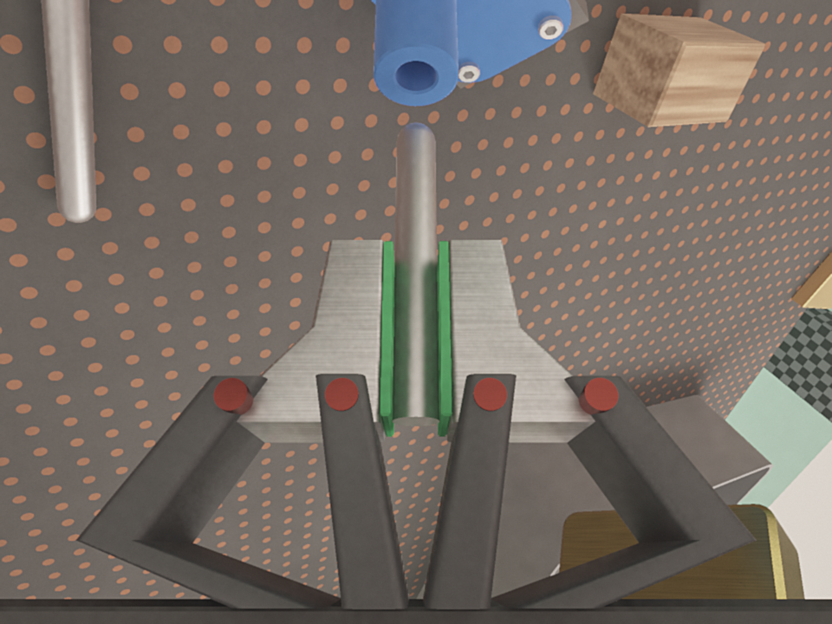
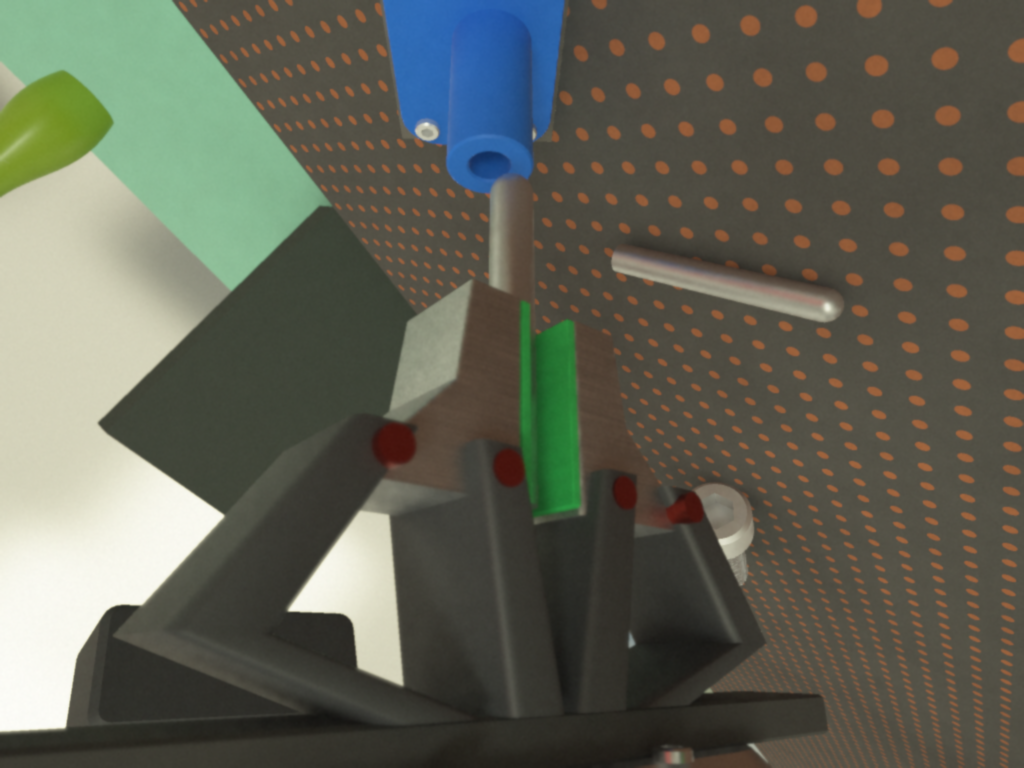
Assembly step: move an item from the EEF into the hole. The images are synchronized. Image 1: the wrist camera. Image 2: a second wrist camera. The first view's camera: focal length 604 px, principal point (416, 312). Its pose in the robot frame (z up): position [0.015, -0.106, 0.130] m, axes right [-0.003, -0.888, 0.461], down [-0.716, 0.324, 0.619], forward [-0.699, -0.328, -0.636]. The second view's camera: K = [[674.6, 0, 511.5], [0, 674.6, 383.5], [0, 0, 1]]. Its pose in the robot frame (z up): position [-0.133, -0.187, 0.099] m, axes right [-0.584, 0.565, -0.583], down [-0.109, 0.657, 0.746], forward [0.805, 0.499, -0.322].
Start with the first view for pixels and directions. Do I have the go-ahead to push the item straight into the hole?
No. Move the item 6.0 mm toward the viewer. Then slide it straight in.
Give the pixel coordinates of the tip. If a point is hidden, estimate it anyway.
(415, 127)
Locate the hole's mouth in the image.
(416, 78)
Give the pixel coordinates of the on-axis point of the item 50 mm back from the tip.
(415, 389)
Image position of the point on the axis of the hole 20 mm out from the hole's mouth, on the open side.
(416, 171)
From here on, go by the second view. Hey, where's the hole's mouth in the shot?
(489, 167)
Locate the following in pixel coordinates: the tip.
(511, 178)
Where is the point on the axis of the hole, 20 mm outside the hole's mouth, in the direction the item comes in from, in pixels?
(488, 264)
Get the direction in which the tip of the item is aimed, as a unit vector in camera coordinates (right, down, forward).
[0.00, -0.93, 0.37]
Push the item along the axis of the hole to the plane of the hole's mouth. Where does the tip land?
(511, 149)
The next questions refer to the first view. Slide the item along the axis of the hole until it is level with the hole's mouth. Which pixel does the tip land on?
(415, 101)
